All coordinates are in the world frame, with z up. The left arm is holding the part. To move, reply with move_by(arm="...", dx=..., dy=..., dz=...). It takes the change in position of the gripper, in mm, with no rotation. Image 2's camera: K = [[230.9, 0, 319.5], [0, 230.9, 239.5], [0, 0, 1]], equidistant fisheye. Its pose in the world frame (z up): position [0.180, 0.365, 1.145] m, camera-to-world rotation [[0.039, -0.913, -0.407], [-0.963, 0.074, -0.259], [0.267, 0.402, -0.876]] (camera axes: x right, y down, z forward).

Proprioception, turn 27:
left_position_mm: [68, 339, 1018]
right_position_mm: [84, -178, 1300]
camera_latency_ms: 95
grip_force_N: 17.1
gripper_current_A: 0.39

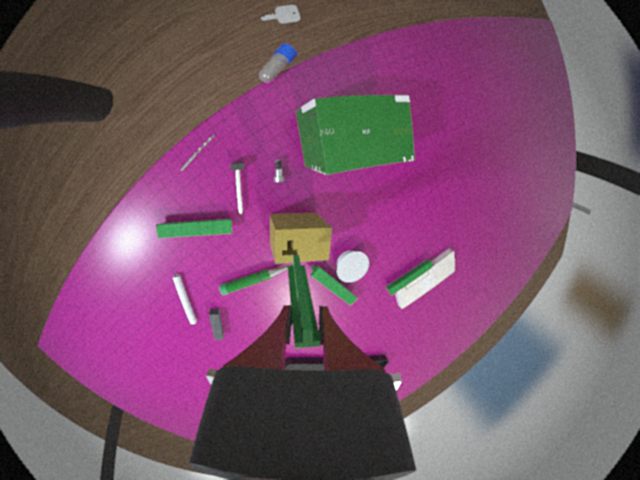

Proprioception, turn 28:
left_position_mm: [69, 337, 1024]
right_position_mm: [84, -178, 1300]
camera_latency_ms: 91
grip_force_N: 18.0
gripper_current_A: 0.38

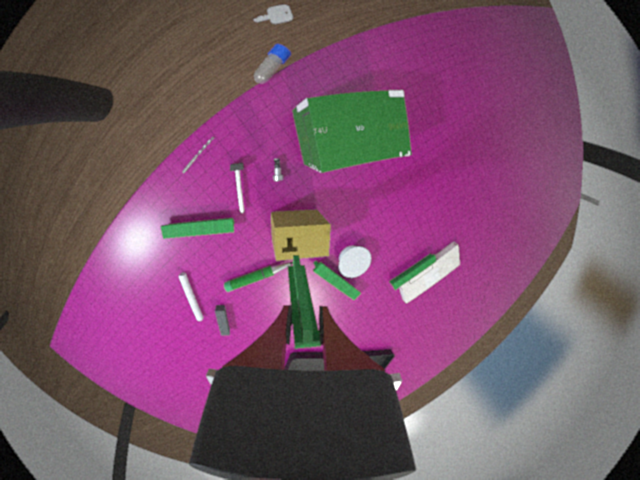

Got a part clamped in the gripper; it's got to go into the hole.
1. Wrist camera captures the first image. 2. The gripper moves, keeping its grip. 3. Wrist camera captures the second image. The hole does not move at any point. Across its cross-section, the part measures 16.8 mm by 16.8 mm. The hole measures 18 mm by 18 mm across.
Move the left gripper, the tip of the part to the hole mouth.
move_by(arm="left", dx=1, dy=0, dz=-39)
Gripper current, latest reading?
0.38 A
